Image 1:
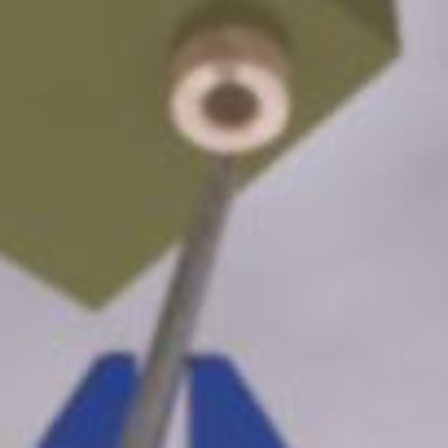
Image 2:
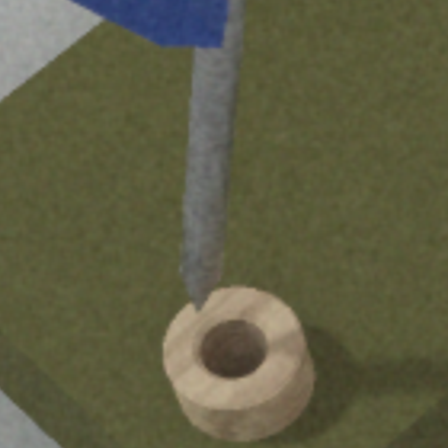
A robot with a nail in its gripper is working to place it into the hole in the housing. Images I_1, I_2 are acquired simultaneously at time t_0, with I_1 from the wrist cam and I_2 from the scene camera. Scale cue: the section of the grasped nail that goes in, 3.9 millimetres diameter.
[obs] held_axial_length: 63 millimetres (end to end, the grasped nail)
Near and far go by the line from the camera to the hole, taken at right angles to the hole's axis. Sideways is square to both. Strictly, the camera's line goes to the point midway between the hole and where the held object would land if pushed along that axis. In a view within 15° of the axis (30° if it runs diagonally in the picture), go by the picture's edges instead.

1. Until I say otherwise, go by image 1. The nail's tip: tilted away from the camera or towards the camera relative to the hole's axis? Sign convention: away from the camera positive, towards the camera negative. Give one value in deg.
14

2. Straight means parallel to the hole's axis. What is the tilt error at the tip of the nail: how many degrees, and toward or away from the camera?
14° away from the camera

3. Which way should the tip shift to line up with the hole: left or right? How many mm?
0.1 mm right

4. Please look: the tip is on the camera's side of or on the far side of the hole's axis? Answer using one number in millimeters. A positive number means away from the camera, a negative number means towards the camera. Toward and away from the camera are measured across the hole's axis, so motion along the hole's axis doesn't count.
2.2

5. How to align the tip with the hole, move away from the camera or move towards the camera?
Towards

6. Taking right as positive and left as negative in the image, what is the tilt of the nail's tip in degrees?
7°

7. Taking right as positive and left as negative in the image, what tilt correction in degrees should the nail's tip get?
-7°
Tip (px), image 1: [228, 156]
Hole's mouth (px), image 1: [230, 108]
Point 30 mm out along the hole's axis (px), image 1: [226, 290]
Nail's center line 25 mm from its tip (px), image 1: [194, 266]
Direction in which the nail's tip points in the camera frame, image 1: [0.17, -0.43, 0.89]
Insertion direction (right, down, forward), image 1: [0.04, -0.64, 0.77]
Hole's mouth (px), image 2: [232, 345]
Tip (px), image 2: [197, 309]
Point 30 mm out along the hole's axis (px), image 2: [165, 162]
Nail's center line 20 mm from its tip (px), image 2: [208, 169]
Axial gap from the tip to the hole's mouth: 6.2 mm
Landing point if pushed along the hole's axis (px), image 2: [211, 343]
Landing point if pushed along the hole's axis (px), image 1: [229, 122]

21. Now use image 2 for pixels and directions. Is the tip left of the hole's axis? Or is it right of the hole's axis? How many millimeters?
1.9 mm left

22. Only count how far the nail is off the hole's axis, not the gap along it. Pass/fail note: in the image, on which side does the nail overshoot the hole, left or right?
Left
